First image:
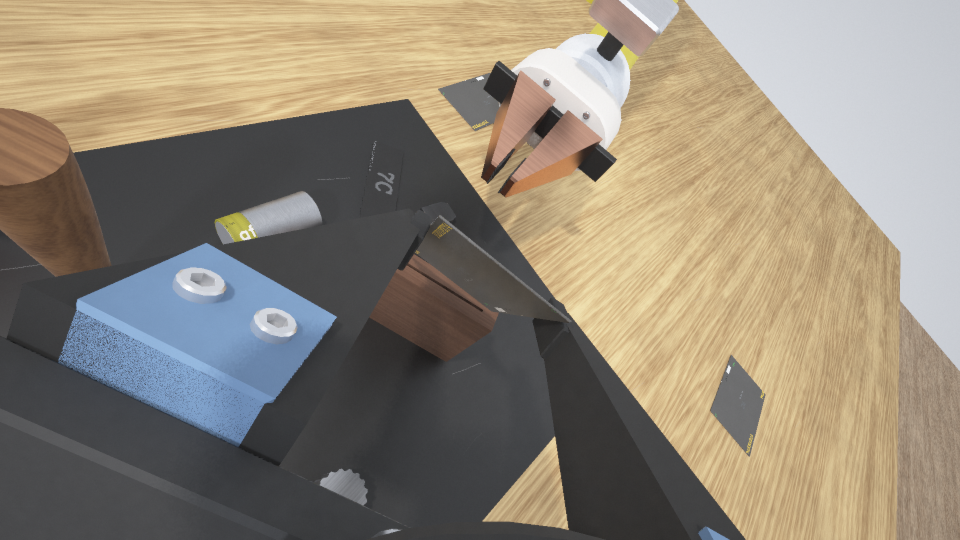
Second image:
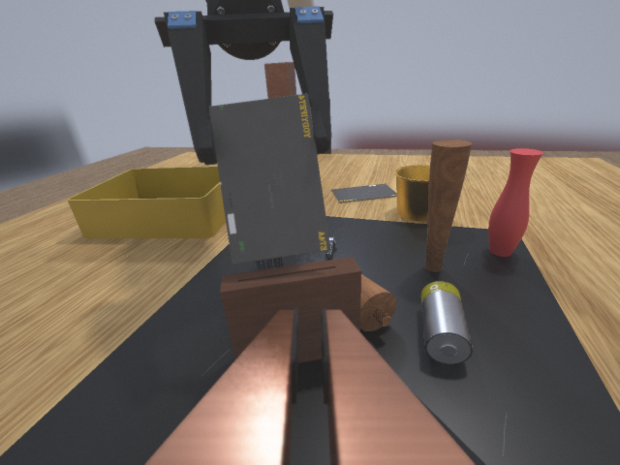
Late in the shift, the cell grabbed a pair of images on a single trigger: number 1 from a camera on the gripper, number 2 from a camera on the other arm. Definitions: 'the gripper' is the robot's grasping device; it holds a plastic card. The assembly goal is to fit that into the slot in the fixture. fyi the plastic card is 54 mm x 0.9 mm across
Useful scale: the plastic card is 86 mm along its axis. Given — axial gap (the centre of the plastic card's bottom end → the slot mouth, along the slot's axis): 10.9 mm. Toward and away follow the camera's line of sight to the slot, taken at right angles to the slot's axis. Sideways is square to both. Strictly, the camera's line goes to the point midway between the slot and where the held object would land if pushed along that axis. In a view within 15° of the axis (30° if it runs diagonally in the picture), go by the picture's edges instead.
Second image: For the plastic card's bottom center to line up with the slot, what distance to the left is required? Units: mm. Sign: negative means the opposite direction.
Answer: -2.4
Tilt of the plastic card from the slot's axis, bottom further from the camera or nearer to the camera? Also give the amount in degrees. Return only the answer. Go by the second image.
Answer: Nearer, 27°
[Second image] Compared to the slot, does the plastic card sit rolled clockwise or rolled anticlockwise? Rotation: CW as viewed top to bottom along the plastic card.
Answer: Clockwise
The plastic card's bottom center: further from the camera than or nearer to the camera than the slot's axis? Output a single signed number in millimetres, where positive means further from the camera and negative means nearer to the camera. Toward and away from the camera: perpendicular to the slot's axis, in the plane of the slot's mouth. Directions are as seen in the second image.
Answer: 0.9
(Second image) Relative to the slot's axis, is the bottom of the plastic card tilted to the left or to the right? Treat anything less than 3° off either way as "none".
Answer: none
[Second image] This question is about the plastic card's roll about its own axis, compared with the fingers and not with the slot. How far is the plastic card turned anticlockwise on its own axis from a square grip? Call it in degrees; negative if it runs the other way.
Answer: -5
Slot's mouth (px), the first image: [440, 284]
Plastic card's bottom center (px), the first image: [451, 279]
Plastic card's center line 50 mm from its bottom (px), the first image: [477, 275]
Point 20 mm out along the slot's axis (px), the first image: [455, 268]
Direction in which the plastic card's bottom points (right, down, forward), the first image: [-0.28, 0.04, 0.96]
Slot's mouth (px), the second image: [288, 273]
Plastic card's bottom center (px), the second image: [281, 256]
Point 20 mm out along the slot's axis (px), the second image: [284, 242]
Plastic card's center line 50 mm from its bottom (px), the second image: [268, 165]
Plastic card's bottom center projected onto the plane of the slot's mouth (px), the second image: [283, 273]
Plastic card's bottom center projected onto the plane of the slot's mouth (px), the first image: [443, 288]
